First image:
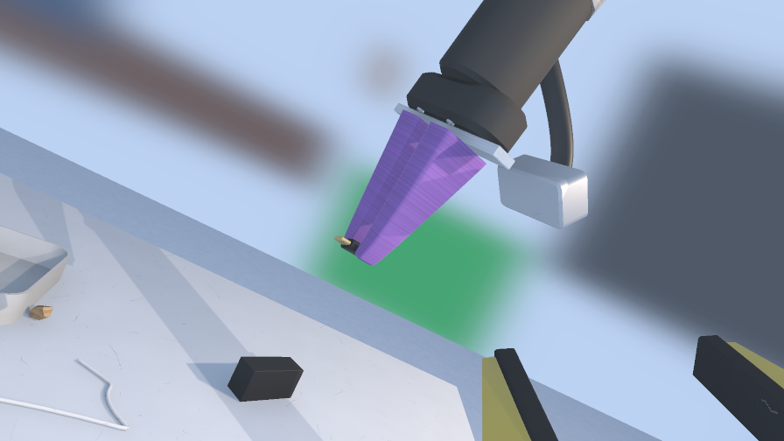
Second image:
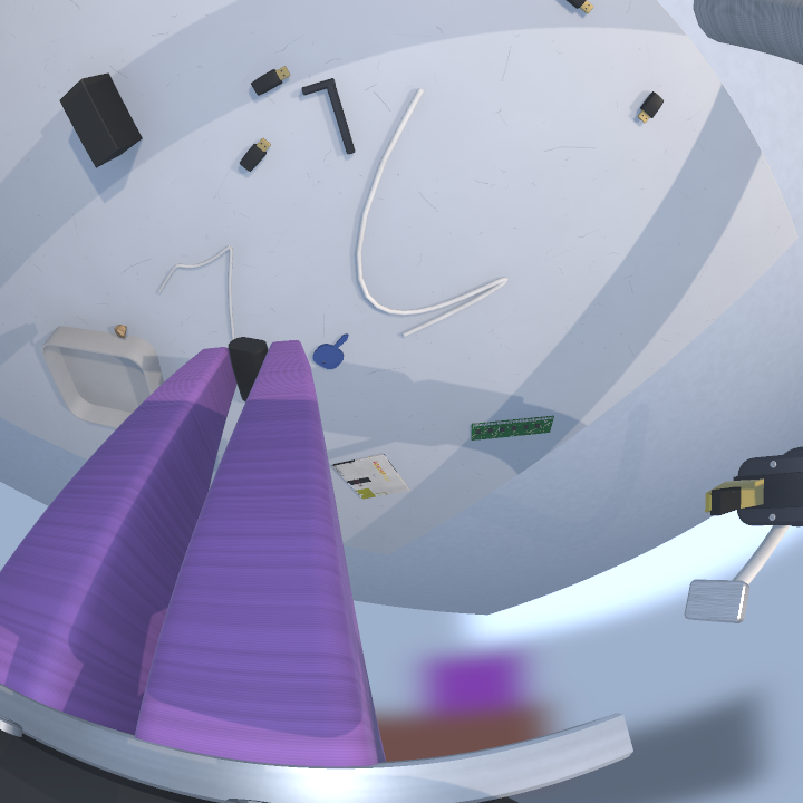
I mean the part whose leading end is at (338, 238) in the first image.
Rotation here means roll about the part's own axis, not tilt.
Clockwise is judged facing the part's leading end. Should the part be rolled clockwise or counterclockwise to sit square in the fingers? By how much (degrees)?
25.7 degrees clockwise
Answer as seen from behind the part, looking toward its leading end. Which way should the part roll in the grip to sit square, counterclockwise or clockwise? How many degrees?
25.7 degrees counterclockwise
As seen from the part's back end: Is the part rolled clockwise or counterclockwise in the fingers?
clockwise
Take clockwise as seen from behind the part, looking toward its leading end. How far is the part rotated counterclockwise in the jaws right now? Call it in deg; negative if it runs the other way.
-25.7
